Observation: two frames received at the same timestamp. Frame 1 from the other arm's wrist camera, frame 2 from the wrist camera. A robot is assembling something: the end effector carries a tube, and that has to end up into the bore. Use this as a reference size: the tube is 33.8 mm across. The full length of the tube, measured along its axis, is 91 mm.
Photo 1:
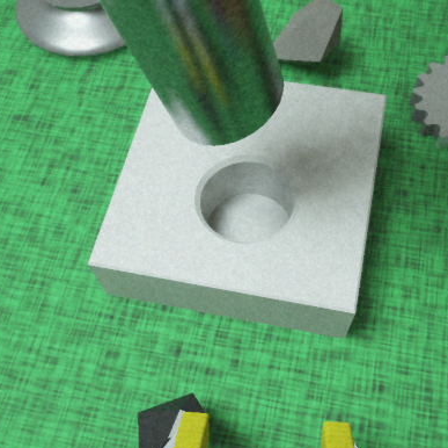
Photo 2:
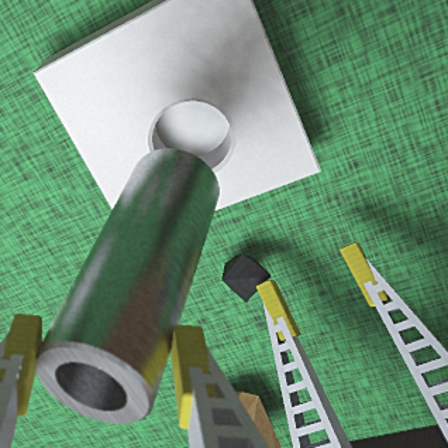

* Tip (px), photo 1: [227, 97]
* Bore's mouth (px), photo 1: [246, 197]
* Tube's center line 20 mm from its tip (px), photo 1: [201, 40]
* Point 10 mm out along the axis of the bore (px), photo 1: [246, 180]
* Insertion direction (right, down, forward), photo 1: [0.03, 0.38, 0.92]
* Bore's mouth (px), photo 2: [191, 140]
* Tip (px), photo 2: [174, 186]
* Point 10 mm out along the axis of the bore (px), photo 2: [191, 149]
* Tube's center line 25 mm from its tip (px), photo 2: [157, 228]
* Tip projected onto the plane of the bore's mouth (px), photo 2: [178, 141]
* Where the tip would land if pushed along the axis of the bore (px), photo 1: [234, 190]

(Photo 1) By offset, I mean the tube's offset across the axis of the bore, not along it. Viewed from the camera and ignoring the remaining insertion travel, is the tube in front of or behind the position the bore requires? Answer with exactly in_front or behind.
behind

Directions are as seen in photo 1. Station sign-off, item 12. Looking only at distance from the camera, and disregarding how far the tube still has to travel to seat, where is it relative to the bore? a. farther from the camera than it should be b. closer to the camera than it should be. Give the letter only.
a

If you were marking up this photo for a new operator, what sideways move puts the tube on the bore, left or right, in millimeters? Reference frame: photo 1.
Right, 4 mm

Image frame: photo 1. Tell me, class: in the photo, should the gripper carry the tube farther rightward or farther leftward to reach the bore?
It should carry it farther rightward.

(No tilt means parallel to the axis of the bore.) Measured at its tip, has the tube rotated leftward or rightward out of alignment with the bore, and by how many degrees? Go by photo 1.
Rightward, 16°

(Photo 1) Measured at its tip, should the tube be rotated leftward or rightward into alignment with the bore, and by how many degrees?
Leftward, 16°

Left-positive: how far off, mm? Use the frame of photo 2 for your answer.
6 mm

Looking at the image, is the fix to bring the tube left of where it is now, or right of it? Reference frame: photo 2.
The fix is to bring it right.
